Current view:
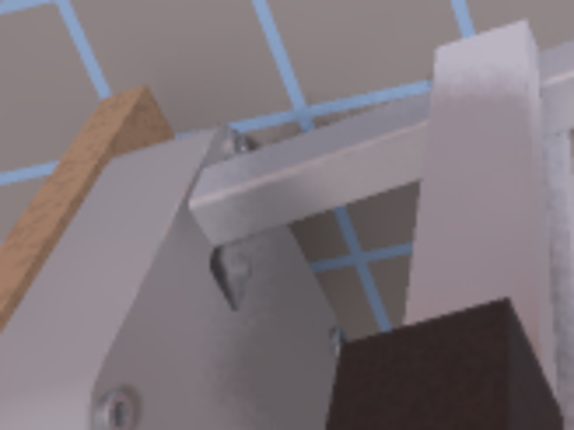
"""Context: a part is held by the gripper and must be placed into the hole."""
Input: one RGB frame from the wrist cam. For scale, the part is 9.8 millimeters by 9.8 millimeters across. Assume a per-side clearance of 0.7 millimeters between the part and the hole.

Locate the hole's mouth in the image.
(231,265)
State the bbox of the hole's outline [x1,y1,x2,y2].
[207, 217, 254, 317]
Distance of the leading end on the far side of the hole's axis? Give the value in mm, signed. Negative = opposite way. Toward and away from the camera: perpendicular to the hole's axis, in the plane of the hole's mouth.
-7
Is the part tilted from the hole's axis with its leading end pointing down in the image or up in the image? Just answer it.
down
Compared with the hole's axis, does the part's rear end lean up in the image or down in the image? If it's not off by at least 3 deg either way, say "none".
none
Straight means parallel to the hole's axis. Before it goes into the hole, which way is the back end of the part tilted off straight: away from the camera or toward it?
The back end is tilted 2° toward the camera.
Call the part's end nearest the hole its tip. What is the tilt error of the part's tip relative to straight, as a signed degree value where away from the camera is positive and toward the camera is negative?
+2°
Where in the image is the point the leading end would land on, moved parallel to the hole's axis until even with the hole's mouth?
(201,209)
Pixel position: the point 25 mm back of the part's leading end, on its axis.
(347,160)
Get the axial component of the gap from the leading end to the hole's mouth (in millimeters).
2
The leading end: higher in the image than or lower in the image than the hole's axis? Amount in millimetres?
10 mm higher
